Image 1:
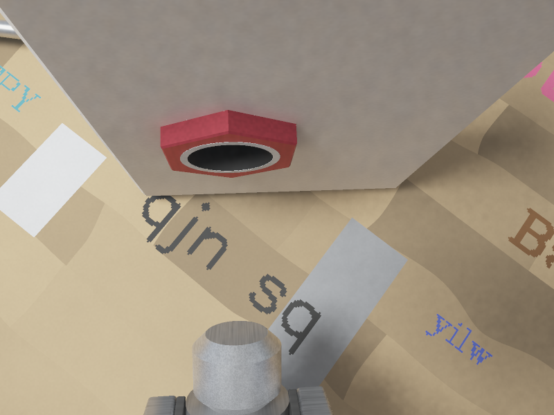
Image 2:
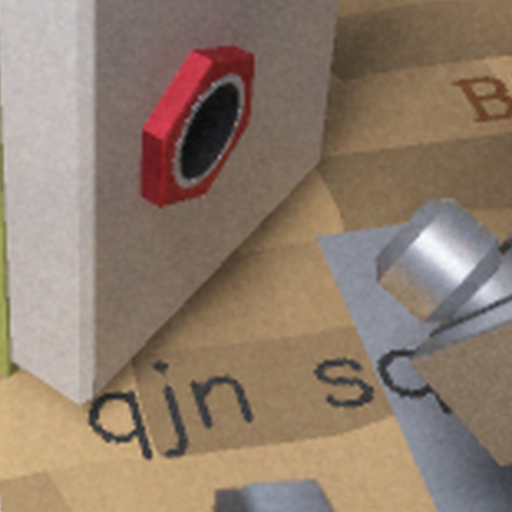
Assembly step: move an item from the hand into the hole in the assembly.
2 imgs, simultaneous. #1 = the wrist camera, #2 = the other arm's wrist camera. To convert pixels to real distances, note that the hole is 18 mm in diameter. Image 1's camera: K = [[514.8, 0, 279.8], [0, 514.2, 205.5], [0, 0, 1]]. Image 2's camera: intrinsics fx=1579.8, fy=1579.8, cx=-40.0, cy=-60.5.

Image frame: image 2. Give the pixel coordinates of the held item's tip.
(401, 228)
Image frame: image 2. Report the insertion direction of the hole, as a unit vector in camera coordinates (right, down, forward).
[-0.75, -0.36, 0.55]
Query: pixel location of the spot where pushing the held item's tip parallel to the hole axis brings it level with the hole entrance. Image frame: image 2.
(210, 130)
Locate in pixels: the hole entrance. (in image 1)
(230, 158)
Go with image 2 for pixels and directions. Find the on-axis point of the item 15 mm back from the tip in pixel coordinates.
(478, 296)
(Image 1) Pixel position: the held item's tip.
(236, 332)
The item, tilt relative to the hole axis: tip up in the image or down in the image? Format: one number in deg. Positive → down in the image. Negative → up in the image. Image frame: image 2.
-15
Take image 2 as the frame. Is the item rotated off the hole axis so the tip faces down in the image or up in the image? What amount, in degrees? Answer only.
Up, 15°
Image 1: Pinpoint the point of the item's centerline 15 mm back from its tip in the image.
(238, 403)
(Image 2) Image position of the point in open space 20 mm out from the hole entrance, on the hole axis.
(312, 184)
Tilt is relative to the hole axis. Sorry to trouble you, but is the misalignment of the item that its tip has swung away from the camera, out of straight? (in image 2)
No
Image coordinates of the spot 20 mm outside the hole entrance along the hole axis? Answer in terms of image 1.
(233, 252)
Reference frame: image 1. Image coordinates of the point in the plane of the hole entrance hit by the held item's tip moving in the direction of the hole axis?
(231, 158)
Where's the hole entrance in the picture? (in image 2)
(209, 131)
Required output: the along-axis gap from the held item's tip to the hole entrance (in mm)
35.9 mm
